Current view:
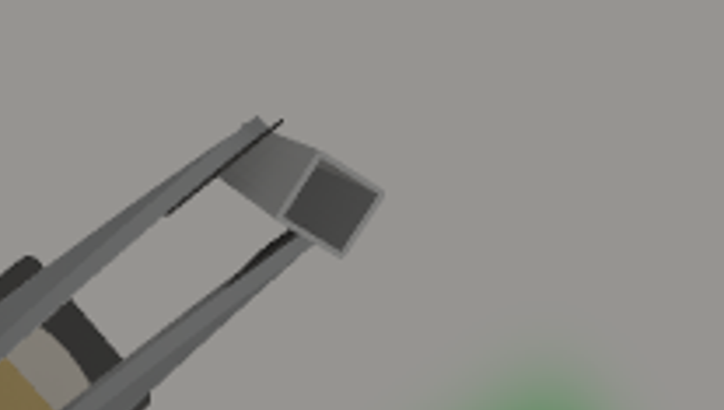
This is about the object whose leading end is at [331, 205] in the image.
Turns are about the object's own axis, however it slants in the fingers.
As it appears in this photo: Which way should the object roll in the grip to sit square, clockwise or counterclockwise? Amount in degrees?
Clockwise, 19 degrees
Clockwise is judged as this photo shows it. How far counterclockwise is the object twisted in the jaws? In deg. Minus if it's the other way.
19
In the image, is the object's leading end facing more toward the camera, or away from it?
Toward
